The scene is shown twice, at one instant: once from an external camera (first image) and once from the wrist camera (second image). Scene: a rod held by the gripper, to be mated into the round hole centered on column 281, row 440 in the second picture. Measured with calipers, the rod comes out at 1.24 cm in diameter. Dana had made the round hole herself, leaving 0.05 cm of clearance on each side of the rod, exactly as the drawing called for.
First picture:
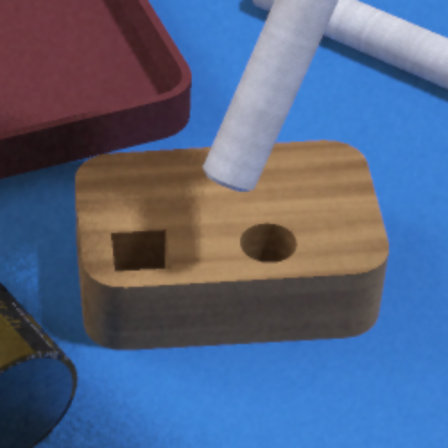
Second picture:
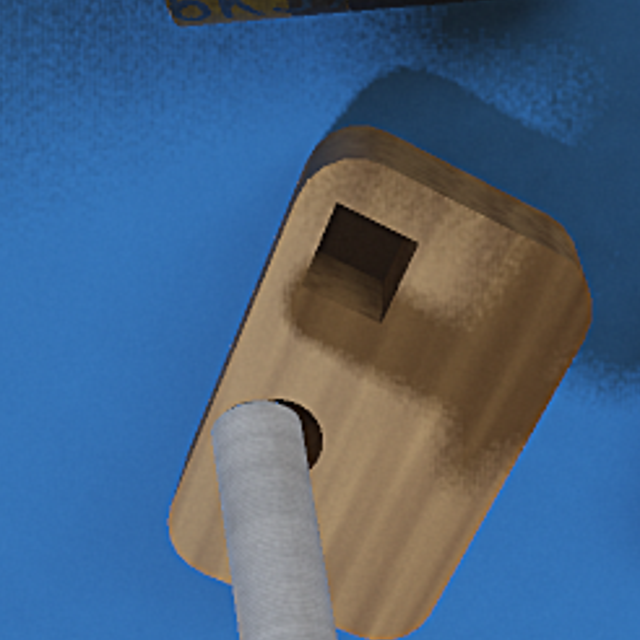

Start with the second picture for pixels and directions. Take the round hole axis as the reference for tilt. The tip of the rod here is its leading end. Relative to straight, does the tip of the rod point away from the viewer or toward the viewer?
toward
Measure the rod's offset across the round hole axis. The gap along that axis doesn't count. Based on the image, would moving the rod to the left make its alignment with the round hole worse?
Yes
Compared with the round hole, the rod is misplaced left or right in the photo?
Left
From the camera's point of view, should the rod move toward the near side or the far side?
Toward the far side.
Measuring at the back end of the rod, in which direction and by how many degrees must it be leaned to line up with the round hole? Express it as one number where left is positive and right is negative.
+17°
